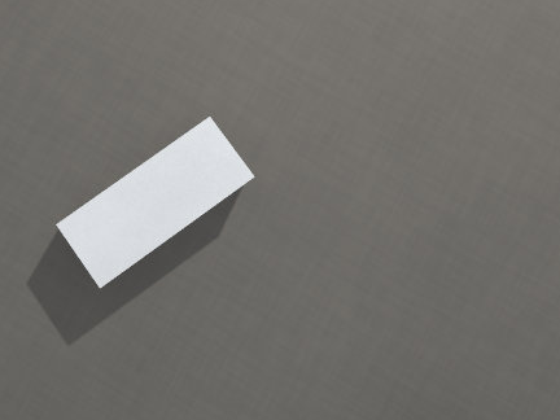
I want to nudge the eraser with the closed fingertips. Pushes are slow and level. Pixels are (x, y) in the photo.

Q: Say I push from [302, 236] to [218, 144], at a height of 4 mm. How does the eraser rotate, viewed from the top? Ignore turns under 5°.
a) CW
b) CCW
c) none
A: b
